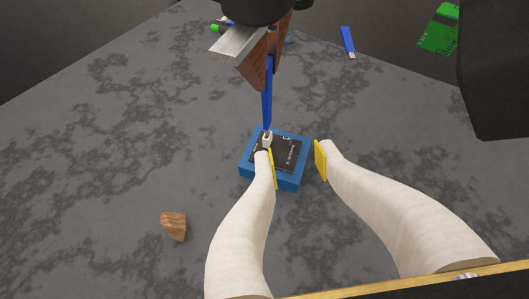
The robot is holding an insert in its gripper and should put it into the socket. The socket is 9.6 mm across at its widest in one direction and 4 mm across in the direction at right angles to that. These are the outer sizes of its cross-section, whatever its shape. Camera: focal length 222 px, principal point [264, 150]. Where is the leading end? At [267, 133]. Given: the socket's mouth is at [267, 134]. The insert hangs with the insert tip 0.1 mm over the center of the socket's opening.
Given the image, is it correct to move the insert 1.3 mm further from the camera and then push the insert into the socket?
No. That move goes the wrong way. Twist the insert 2° clockwise, as seen from its rear end. Move the insert 1.3 mm nearer to the camera. Then slide it straight in.
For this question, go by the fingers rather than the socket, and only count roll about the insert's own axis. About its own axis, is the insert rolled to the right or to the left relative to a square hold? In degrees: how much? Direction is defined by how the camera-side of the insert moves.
Hard to tell from this view: somewhere between 18° left and 17° right. I'd look again from closer, or from another side.
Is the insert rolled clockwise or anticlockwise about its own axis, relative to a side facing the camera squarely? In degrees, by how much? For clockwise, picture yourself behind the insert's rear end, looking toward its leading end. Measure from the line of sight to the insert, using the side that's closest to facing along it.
Can't tell exactly from this view: probably between 22° clockwise and 12° anticlockwise. A closer look or another angle would help.
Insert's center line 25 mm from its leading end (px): [267, 117]
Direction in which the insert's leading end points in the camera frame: [0.02, 0.52, 0.85]
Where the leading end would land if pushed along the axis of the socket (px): [267, 133]
